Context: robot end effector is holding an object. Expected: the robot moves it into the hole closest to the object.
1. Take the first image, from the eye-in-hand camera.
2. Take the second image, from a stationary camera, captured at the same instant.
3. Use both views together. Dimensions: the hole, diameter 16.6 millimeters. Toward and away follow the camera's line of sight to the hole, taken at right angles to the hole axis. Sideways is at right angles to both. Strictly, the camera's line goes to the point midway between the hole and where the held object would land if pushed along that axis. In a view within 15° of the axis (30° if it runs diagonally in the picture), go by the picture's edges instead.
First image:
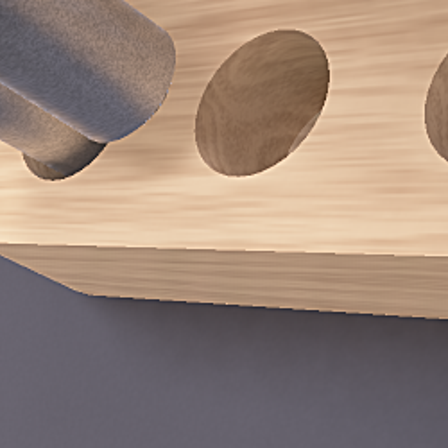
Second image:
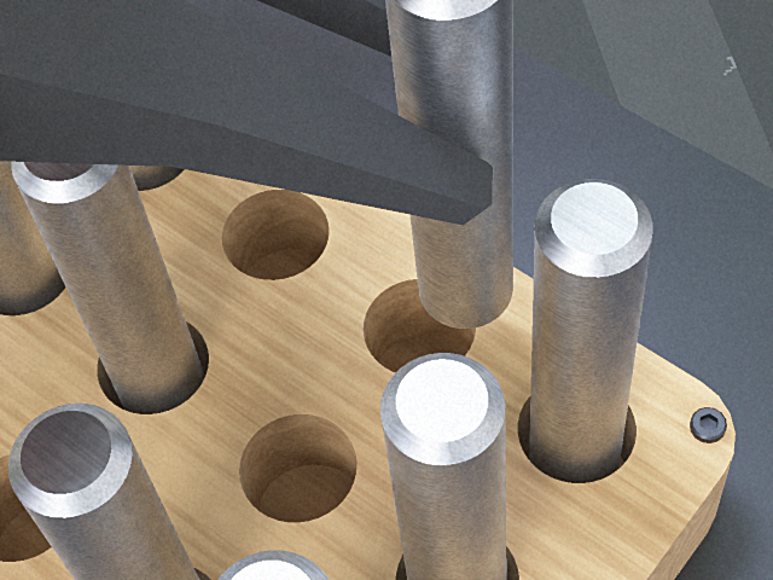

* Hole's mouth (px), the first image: [259, 103]
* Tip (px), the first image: [135, 91]
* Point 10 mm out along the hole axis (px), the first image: [204, 66]
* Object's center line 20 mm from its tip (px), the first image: [7, 4]
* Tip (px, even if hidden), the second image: [466, 292]
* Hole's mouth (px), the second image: [419, 327]
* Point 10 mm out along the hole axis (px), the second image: [415, 292]
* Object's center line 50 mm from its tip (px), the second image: [453, 80]
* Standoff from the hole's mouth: 12.1 mm
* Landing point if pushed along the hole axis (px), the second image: [468, 335]
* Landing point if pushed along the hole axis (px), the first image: [202, 133]
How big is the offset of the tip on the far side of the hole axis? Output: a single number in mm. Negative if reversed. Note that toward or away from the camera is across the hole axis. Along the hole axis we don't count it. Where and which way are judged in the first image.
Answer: +4.4
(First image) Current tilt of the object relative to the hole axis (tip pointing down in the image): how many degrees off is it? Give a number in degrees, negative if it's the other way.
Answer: +1
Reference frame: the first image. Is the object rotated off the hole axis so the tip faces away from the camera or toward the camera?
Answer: Toward
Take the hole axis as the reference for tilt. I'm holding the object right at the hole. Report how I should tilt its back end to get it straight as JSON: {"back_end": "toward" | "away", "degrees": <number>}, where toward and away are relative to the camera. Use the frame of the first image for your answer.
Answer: {"back_end": "toward", "degrees": 2}
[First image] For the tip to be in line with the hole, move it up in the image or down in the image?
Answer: Up
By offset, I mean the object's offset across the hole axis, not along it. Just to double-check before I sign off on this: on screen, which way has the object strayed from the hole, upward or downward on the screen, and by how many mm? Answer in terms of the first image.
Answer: Downward, 5.8 mm
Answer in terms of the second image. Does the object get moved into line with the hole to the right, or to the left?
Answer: left
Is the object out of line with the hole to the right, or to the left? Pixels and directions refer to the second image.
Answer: right
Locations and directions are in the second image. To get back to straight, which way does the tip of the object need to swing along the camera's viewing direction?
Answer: Toward the camera
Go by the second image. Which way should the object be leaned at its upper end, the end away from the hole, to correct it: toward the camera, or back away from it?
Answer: Back away from it
